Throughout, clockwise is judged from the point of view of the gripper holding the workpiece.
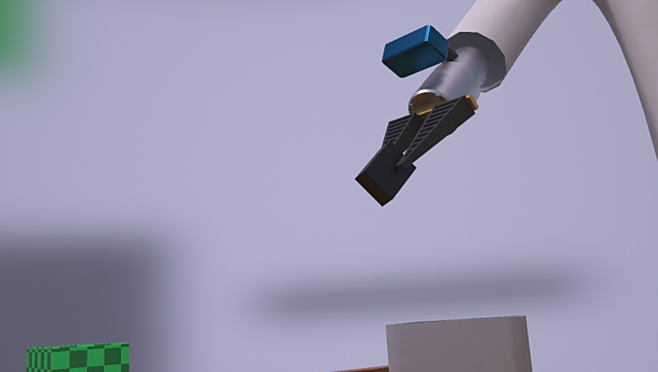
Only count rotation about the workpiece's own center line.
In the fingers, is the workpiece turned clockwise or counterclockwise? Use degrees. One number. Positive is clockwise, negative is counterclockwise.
17
